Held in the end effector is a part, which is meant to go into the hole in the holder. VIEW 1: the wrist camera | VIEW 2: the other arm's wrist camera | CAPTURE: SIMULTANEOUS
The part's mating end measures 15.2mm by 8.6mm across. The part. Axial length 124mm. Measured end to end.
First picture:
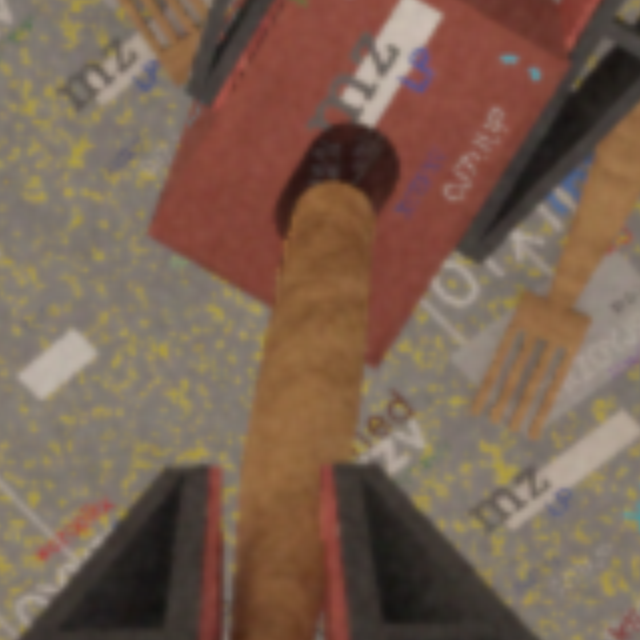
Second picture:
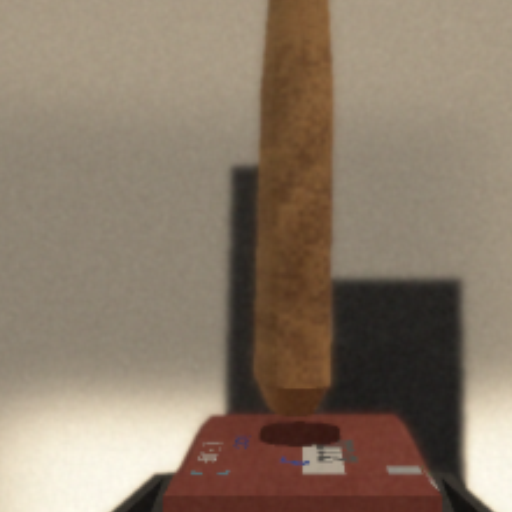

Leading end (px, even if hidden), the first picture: (327, 235)
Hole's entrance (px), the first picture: (336, 192)
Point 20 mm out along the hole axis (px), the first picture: (327, 273)
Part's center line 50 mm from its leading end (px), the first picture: (294, 477)
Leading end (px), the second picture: (290, 409)
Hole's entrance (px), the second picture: (299, 433)
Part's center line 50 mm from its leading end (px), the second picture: (296, 39)
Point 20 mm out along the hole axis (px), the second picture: (299, 276)
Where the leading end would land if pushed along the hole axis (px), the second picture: (290, 427)
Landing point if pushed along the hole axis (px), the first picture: (328, 226)
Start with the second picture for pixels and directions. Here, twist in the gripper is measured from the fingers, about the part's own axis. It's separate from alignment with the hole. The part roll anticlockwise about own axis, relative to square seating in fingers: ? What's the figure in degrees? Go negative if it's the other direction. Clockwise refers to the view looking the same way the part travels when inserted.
-16
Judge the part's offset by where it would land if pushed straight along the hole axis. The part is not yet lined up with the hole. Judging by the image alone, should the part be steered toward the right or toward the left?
Toward the right
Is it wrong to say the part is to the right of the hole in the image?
Yes
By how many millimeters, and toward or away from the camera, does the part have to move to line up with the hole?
3.8 mm toward the camera.
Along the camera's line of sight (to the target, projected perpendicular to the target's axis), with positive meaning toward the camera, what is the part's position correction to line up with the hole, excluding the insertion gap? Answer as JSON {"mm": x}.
{"mm": 3.8}
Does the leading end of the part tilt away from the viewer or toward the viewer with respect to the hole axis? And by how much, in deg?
Away, 1°
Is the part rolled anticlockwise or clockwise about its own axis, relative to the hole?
Anticlockwise
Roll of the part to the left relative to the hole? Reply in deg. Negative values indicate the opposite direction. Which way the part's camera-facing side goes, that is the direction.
-15
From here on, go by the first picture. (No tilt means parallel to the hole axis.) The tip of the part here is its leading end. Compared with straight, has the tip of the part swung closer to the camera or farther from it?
farther
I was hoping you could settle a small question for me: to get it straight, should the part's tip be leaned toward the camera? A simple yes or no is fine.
Yes
